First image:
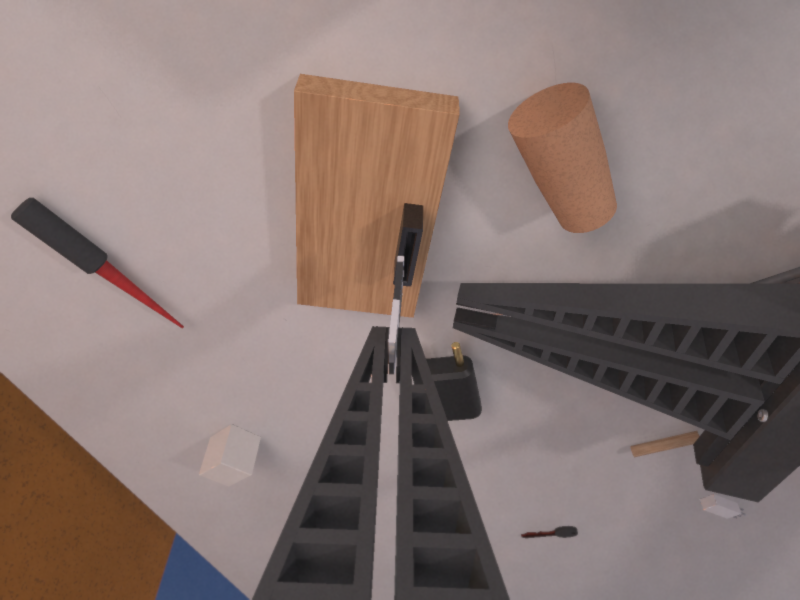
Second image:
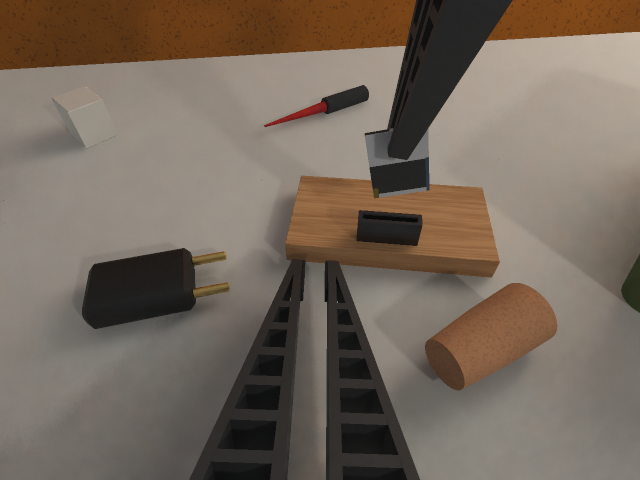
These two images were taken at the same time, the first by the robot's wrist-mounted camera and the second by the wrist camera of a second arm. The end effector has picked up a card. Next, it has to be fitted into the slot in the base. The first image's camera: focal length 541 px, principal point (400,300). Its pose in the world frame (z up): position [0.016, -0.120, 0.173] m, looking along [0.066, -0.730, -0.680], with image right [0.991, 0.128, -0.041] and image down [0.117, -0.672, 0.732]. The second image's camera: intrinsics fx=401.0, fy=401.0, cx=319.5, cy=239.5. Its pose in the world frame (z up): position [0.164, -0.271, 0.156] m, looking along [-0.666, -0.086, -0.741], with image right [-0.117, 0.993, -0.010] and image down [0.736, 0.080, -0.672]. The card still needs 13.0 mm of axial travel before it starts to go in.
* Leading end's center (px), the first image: (400,276)
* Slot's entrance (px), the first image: (407,258)
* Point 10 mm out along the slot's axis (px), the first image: (406,277)
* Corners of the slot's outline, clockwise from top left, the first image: (408,232), (415,233), (406,282), (399,281)
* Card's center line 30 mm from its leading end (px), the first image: (392,353)
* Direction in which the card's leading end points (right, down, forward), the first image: [0.09, -0.85, 0.52]
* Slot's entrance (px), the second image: (390,217)
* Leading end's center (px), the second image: (401,193)
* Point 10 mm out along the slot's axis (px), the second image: (392,201)
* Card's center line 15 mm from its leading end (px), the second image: (398,165)
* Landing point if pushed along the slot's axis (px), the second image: (397,214)
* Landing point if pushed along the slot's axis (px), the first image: (401,251)

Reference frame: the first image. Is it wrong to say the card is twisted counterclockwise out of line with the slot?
No

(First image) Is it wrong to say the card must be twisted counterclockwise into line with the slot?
Yes

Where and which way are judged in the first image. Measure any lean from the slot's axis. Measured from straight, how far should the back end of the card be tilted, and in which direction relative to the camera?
11.4°, toward the camera

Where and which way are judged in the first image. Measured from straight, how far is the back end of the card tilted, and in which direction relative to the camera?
11.4°, away from the camera

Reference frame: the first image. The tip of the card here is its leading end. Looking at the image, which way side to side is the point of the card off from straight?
Right

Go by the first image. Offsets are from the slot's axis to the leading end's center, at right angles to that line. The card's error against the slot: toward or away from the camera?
Toward

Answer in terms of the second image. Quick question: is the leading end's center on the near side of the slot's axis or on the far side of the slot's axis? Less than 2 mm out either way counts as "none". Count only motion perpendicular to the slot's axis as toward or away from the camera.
Far side

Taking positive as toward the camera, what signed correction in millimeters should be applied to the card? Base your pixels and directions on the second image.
+2.9 mm
